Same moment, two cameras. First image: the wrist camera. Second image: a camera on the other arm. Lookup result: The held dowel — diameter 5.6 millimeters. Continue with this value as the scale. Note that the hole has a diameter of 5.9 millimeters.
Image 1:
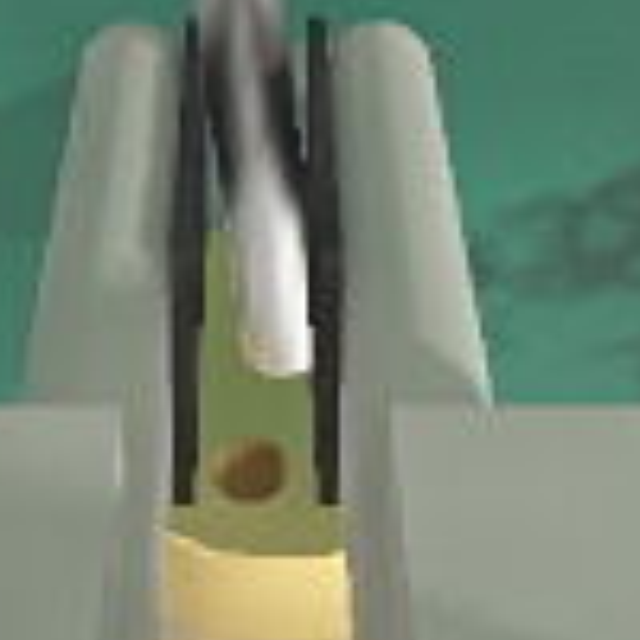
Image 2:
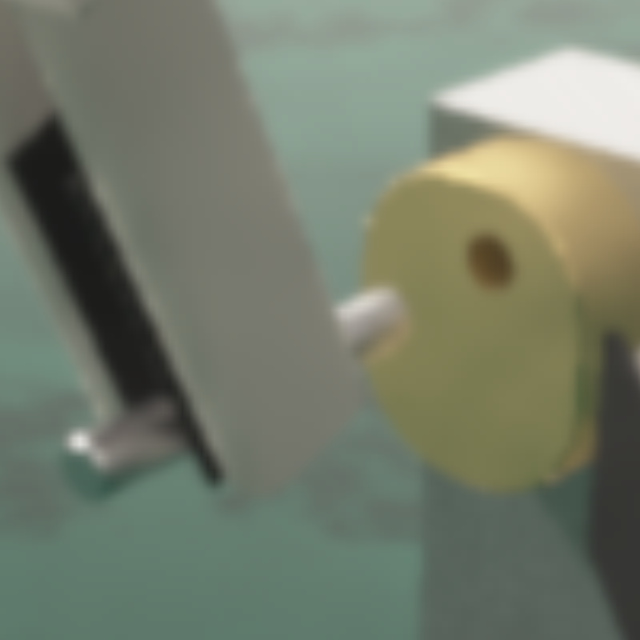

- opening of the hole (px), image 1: [249, 469]
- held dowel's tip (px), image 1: [281, 347]
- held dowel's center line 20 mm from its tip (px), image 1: [259, 164]
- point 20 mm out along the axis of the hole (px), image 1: [249, 304]
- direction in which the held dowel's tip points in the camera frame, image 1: [0.08, 0.67, 0.74]
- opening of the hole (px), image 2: [490, 262]
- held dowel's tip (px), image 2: [389, 317]
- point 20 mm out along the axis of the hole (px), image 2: [344, 324]
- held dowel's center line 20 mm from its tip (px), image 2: [249, 388]
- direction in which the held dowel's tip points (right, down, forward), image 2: [0.68, -0.34, 0.65]
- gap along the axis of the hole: 11.5 mm
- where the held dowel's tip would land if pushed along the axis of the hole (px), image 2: [470, 283]
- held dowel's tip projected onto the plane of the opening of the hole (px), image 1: [280, 439]
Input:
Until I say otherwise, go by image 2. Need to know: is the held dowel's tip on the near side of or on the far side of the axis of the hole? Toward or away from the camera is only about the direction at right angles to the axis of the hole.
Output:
far side
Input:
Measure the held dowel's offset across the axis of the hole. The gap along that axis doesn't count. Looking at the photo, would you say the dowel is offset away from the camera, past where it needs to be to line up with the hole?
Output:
Yes
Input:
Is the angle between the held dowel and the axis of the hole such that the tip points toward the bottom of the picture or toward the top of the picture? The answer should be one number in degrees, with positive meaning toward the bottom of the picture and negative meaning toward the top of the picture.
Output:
-2.3
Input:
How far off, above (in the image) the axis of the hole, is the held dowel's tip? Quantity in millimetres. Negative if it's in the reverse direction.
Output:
-1.0
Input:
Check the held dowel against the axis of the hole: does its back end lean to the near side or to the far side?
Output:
near side
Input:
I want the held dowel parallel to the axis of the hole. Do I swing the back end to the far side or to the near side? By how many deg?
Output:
4.1° to the far side
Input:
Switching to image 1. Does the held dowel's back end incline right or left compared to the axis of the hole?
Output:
left
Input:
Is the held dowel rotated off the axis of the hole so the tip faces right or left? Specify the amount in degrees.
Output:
4.7° right
